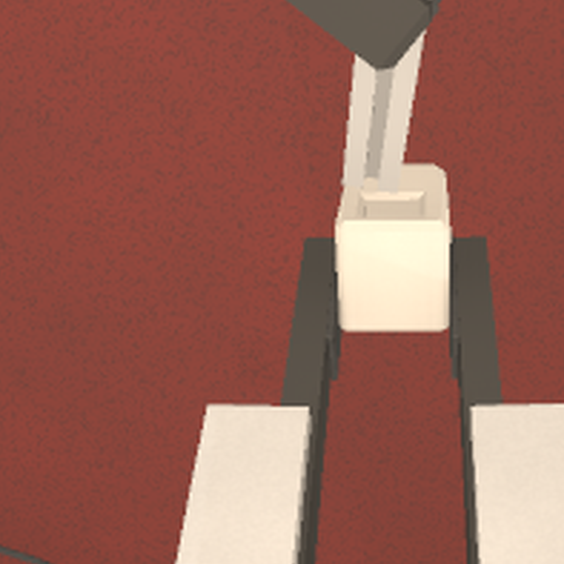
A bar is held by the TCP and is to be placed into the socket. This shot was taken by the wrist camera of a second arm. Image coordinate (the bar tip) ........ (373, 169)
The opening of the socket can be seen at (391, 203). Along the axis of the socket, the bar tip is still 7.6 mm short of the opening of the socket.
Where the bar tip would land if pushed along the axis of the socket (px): (374, 208)
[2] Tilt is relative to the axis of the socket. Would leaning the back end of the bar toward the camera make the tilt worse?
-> Yes
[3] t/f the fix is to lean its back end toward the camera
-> false
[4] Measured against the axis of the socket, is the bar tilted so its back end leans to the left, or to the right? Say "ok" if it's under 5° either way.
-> Right
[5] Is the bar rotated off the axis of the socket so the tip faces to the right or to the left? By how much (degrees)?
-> 6° left
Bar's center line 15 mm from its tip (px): (381, 109)
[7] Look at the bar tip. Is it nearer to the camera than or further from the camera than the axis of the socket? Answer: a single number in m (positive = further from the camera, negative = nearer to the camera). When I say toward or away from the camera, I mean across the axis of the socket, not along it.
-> -0.0020
